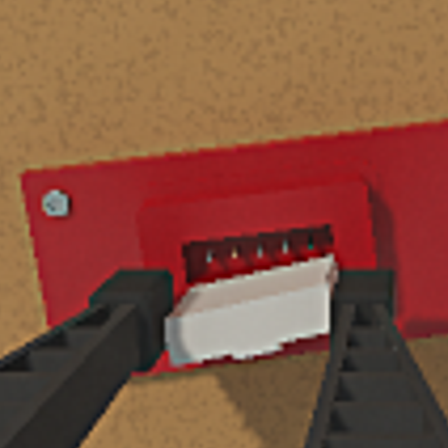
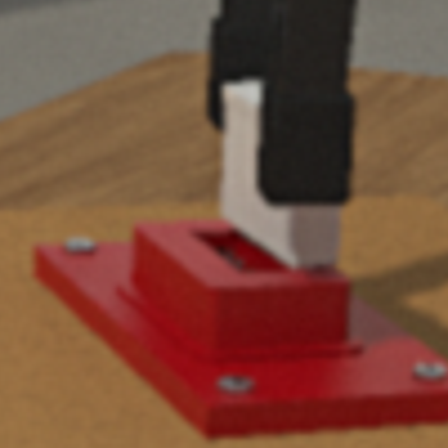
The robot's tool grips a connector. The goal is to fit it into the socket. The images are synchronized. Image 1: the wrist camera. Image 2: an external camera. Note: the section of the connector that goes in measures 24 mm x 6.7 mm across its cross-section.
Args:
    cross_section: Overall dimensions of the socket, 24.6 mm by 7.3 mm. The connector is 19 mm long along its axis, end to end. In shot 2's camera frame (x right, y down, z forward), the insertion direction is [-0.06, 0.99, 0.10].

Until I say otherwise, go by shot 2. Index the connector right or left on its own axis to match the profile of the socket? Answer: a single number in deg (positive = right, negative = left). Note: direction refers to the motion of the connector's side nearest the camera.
-7
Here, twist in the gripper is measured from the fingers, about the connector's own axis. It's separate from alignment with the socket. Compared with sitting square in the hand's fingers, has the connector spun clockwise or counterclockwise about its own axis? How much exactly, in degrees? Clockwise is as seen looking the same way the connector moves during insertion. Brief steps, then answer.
Across its leading end, its midline runs from (256, 242) to (300, 237)
Square in the fingers, that would run from (255, 241) to (302, 239)
So it's rolled about 13° counterclockwise
Answer: 13° counterclockwise
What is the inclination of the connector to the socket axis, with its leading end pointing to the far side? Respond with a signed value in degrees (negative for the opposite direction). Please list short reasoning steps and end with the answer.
If it were straight, the connector would be seen about 76° from end-on
It's seen about 72° from end-on
Its rear end leans 76 - 72 = 4° to the near side, so its leading end points to the far side
Answer: +4
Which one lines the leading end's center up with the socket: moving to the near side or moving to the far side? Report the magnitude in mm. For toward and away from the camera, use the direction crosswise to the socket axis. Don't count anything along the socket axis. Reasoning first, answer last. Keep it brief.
Shot 2: leading end at (278, 240), socket at (239, 250)
Shot 1: leading end at (267, 290), socket at (259, 255)
Let g be the gap along the axis, d the offset away from shot 2's camera, and s the offset to the right in shot 2
s ≈ 5.3 mm
In shot 2 it looks 1.7 mm out along the axis: 0.97 g + 0.24 d = 1.7
In shot 1 it looks 2.6 mm across the axis (right is positive): 1.0 d + 0.02 s = 2.6
Solving: g = 1.1 mm, d = 2.5 mm
Answer: 2.5 mm to the near side
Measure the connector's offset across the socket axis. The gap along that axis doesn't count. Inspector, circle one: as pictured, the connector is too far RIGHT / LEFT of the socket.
Right
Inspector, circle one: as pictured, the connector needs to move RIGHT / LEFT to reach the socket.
Left
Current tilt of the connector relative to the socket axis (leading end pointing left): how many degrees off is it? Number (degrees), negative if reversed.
0
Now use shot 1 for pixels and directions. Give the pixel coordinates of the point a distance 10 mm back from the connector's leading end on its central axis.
(258, 307)
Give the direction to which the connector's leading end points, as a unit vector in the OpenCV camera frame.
[0.00, -0.19, 0.98]
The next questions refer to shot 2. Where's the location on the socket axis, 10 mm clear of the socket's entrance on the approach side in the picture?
(243, 180)
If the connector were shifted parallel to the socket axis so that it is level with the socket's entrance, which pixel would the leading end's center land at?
(278, 248)
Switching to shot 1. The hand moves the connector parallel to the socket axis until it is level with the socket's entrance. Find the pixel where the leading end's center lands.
(267, 288)
